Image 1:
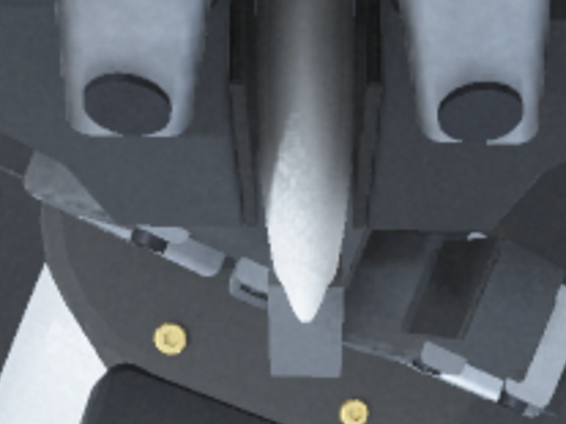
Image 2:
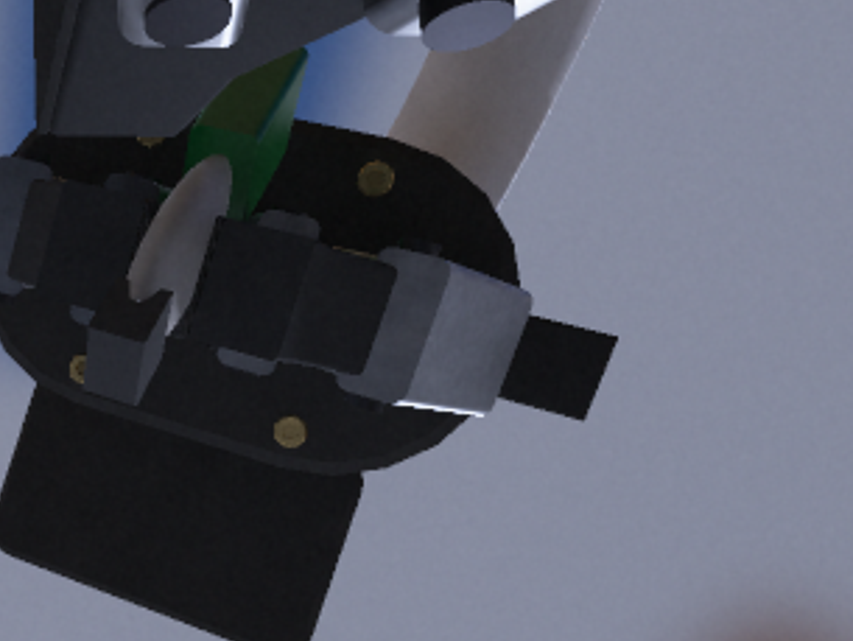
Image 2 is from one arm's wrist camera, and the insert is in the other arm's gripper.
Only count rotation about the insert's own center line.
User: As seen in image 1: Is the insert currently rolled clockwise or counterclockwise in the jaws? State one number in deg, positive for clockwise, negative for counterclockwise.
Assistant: 0.0
